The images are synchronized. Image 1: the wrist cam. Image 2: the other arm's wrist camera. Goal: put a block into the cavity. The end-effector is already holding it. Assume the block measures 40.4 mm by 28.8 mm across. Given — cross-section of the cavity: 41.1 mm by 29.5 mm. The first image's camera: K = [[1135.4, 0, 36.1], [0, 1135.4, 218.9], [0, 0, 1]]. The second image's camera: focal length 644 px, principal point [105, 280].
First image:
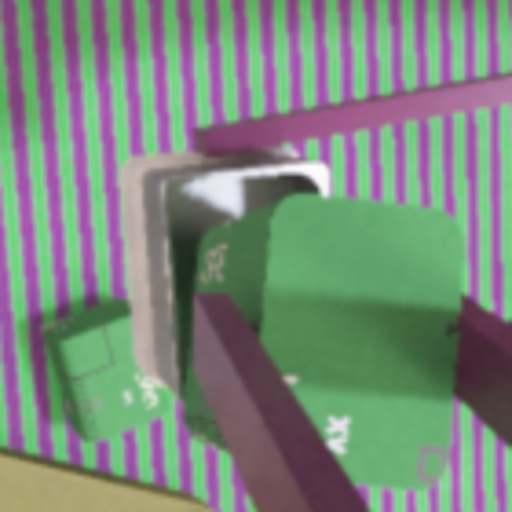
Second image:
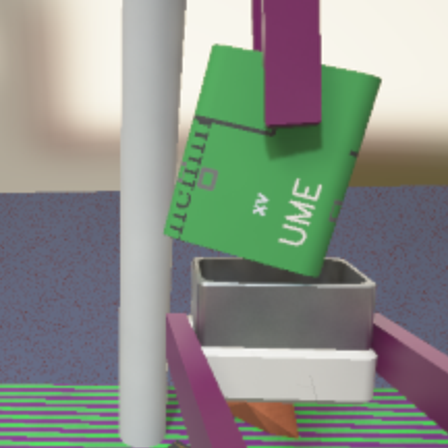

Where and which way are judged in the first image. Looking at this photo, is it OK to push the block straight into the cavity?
Not yet. Swing the block's rear end 3.1 deg to the right and 13.4 deg toward the bottom of the picture, pivoting on its leading end. Twist it 12.9 deg anticlockwise, as seen from its rear end. Shift the block 1.3 mm to the left and 9.3 mm toward the top of the picture. Then slide it straight in.
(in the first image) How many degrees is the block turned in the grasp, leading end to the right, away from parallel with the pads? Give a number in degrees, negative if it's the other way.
-4.5
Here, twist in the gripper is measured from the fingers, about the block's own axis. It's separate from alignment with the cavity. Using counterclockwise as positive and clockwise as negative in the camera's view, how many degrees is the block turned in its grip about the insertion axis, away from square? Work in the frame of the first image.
-7.2°
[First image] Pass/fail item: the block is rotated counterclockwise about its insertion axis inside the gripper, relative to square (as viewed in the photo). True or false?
False
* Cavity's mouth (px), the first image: [252, 284]
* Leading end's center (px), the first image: [267, 339]
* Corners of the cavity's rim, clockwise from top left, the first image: [168, 184], [322, 168], [333, 380], [183, 399]
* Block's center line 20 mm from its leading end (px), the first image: [300, 339]
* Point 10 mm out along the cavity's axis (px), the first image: [270, 295]
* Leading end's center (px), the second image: [242, 249]
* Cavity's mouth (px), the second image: [276, 269]
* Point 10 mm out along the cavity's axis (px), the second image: [278, 233]
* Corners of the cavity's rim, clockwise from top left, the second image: [196, 257], [340, 259], [372, 284], [202, 282]
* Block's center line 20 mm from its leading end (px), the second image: [263, 176]
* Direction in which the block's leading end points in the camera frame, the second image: [-0.23, 0.95, 0.22]
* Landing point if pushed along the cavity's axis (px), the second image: [241, 269]
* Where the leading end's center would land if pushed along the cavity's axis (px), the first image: [258, 333]
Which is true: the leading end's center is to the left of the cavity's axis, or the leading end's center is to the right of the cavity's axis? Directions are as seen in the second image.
Left
